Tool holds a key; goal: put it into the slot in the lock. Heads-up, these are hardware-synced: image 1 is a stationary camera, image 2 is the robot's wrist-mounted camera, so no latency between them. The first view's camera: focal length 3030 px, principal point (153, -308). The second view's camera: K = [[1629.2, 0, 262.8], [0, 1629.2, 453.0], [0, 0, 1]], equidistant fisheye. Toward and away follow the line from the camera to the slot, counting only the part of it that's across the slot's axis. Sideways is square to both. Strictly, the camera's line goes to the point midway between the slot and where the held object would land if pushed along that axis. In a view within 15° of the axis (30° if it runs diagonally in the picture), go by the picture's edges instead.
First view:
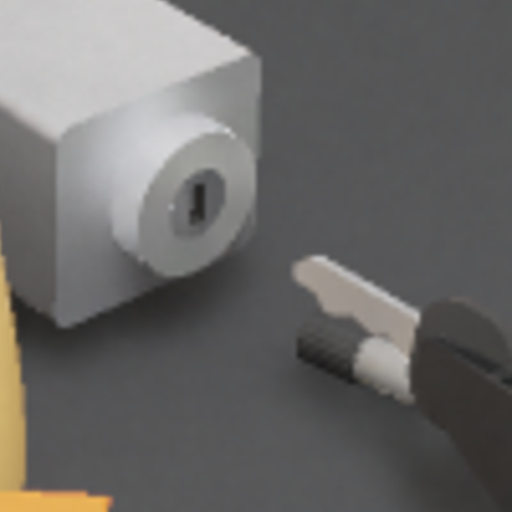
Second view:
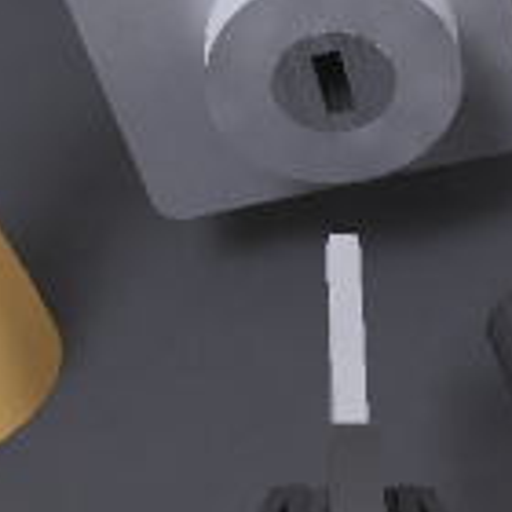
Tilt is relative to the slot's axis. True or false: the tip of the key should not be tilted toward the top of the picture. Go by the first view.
False
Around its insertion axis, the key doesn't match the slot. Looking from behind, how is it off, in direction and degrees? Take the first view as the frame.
Clockwise by 16°
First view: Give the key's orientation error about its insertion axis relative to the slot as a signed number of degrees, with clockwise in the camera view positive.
16°
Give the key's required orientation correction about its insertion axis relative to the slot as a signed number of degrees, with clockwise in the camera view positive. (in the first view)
-16°
